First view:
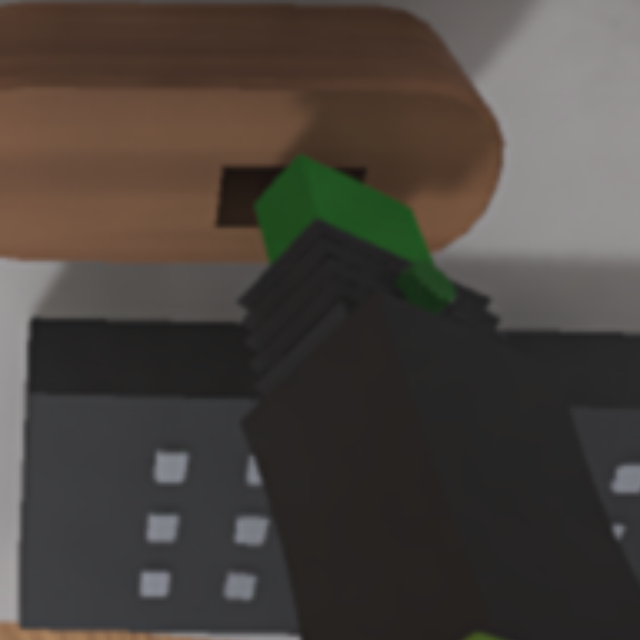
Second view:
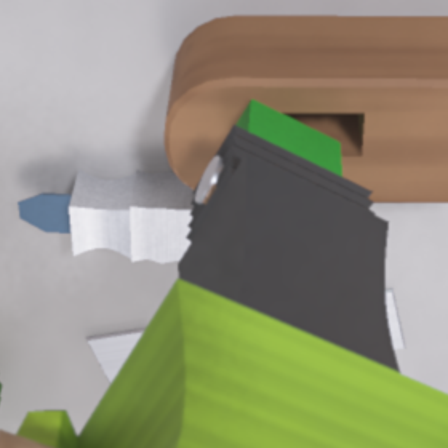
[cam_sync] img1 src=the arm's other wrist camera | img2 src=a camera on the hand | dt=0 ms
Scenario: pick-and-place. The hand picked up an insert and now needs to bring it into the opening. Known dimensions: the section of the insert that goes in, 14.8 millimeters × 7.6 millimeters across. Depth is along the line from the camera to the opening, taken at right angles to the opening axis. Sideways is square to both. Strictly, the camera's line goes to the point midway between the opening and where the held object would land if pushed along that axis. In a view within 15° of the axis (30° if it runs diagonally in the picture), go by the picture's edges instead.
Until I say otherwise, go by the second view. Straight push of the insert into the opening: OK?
No. Tilt the insert's back end 6 degrees farther from the camera, pivoting on its tip. Twist it 29 degrees counterclockwise, as seen from its back end. Shift the insert 4.2 mm right. Then guide it straight in.
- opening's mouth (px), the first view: [289, 198]
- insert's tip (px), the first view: [331, 202]
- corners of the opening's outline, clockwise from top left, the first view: [222, 165], [367, 167], [355, 229], [214, 228]
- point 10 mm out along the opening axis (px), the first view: [309, 255]
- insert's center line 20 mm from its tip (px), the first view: [379, 346]
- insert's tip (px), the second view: [283, 139]
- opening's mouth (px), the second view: [312, 135]
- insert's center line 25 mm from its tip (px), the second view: [281, 239]
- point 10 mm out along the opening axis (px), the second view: [313, 177]
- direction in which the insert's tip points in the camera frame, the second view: [0.01, -0.58, 0.82]
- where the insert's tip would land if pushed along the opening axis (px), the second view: [283, 135]
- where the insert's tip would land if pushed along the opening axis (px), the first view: [329, 198]
